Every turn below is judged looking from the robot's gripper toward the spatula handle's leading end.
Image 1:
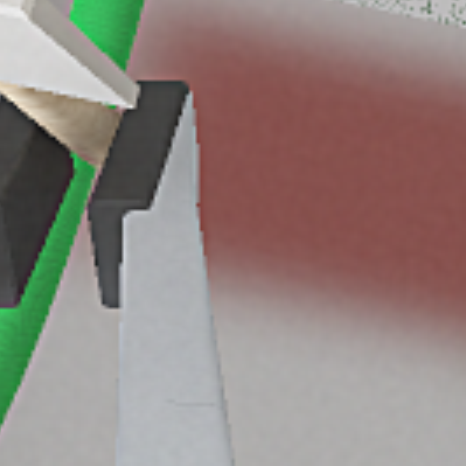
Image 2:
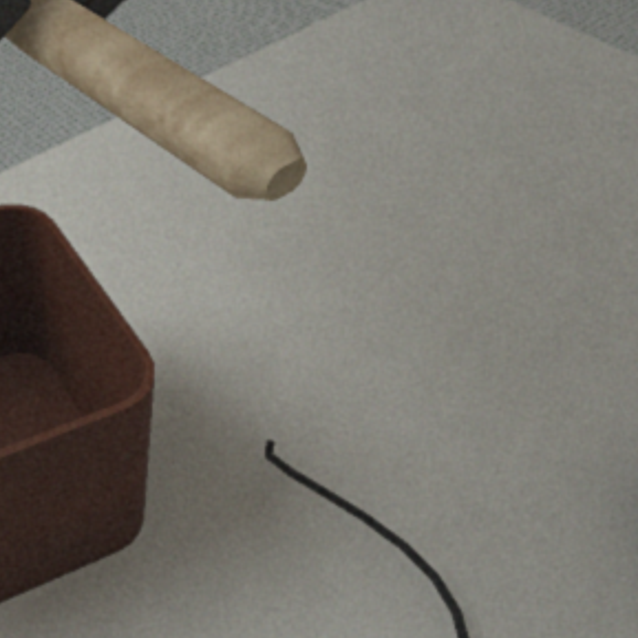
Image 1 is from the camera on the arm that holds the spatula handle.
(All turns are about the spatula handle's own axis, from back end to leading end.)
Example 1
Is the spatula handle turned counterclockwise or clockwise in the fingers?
clockwise
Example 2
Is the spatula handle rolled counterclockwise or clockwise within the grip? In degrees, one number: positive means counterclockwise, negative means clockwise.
-12
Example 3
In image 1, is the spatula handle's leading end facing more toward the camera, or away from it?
away
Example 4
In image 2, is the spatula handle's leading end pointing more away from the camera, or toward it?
toward
